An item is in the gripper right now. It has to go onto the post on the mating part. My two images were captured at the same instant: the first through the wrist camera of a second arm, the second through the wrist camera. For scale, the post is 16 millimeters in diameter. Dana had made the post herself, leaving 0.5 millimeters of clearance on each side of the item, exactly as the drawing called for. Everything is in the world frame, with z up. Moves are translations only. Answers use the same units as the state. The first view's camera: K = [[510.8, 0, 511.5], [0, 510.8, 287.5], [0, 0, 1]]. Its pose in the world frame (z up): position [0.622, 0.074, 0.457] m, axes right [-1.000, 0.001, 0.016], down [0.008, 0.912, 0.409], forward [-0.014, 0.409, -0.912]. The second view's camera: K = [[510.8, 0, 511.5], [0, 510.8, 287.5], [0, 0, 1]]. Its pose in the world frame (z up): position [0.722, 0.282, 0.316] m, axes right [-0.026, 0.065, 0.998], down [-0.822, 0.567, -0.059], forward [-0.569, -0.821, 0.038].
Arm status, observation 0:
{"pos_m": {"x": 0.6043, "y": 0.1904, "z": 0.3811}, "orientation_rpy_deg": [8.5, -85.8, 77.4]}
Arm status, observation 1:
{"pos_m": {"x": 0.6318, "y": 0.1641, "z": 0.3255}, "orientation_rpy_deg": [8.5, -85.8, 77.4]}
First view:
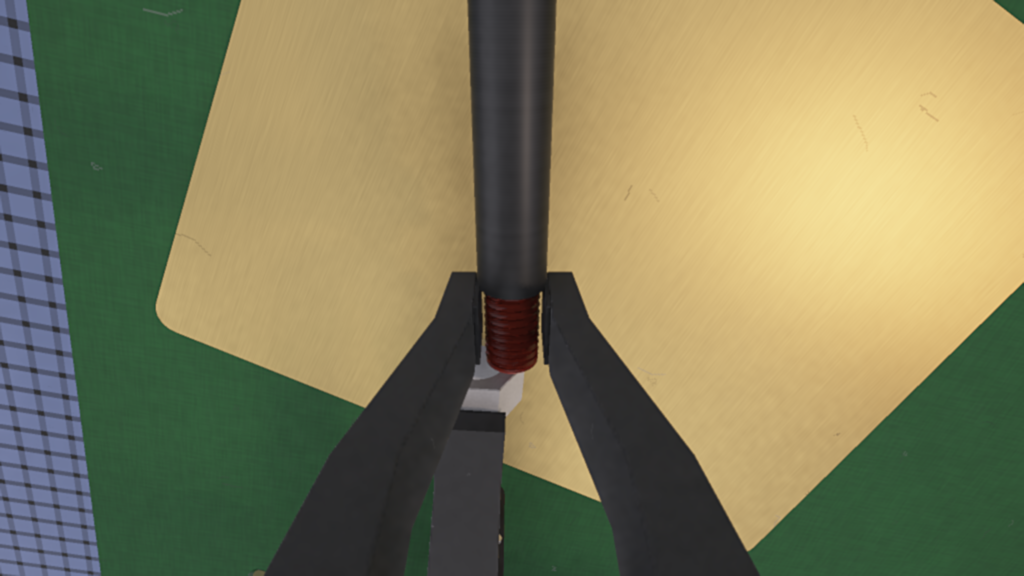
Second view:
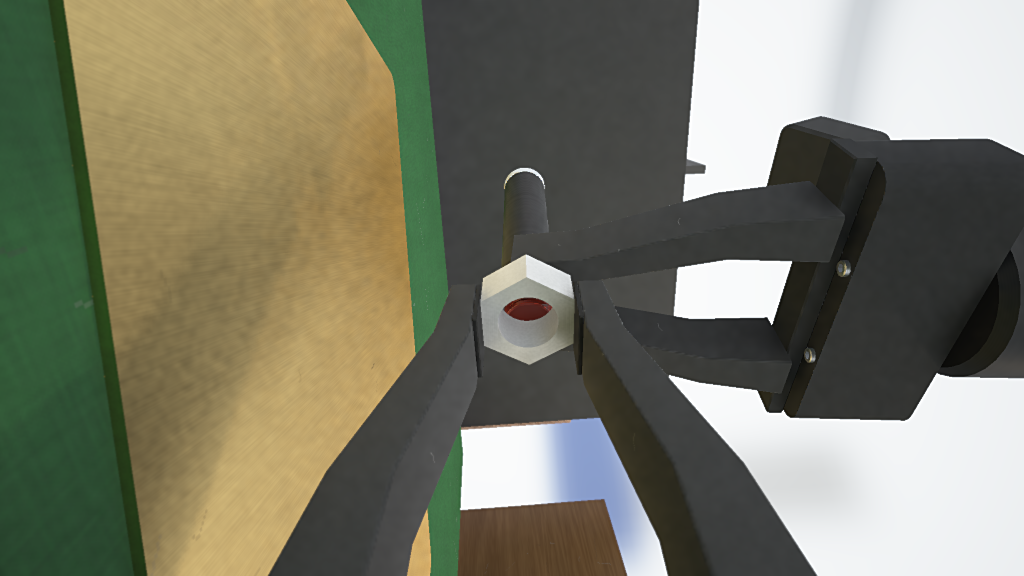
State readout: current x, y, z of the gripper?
{"x": 0.6318, "y": 0.1641, "z": 0.3255}
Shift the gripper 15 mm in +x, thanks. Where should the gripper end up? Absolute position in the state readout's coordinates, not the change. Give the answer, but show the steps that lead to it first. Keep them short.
Now at {"x": 0.6318, "y": 0.1641, "z": 0.3255}
Move by {"x": 0.0150, "y": 0.0000, "z": 0.0000}
x: 0.6318 + 0.0150 = 0.6468
y: 0.1641 + 0.0000 = 0.1641
z: 0.3255 + 0.0000 = 0.3255
Answer: {"x": 0.6468, "y": 0.1641, "z": 0.3255}
